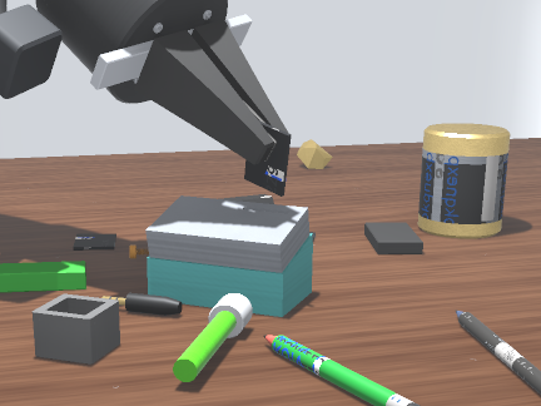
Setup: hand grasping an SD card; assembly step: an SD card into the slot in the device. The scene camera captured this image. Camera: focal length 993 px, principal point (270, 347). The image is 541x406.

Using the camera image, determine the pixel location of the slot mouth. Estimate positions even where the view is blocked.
(265, 210)

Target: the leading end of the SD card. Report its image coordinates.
(263, 187)

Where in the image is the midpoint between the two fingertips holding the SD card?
(273, 151)

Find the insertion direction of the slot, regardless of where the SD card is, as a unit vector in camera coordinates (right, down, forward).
[0.07, 0.84, 0.54]

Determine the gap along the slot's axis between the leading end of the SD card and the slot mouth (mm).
12.3

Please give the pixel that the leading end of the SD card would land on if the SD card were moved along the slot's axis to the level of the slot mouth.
(265, 210)

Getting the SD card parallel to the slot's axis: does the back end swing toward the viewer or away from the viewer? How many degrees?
3.5° away

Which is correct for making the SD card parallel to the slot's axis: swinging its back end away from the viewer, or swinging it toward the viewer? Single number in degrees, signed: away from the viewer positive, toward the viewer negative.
3.5

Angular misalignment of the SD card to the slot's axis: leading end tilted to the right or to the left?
Left

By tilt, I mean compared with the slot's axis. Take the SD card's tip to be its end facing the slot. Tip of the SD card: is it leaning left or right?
Left.

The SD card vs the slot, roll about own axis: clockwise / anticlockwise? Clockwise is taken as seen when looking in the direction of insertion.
Clockwise

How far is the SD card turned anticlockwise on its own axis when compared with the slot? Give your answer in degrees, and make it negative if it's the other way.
-19.2
